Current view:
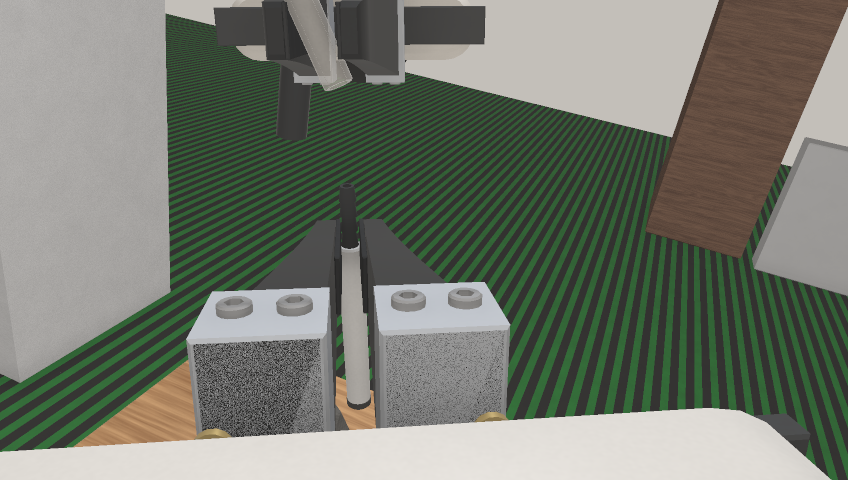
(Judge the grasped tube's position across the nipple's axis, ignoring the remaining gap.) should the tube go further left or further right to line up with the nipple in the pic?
further right

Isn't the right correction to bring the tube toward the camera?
Yes

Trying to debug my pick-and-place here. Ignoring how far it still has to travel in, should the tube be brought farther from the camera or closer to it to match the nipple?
Closer

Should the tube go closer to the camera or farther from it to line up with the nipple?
Closer

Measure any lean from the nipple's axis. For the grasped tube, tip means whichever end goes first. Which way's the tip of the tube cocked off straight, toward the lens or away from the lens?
Toward

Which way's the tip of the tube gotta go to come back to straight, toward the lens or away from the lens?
Away

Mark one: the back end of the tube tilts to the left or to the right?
left

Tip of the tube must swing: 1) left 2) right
1
